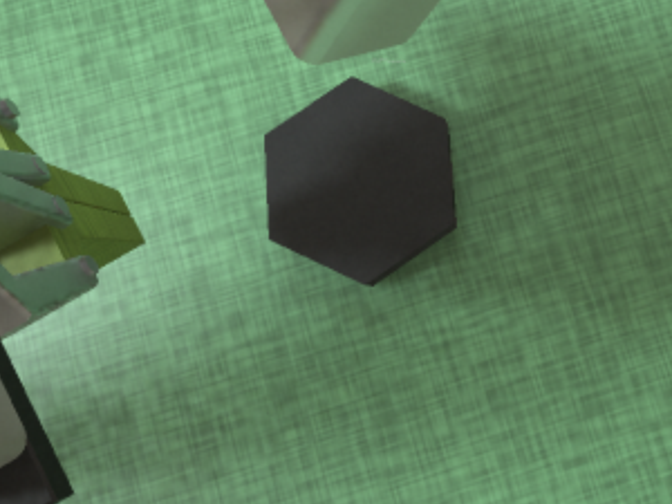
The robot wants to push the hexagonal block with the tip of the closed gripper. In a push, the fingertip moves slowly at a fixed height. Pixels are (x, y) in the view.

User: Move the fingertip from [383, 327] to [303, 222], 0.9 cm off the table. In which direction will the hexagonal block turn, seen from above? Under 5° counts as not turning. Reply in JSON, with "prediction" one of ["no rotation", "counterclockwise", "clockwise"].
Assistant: {"prediction": "clockwise"}
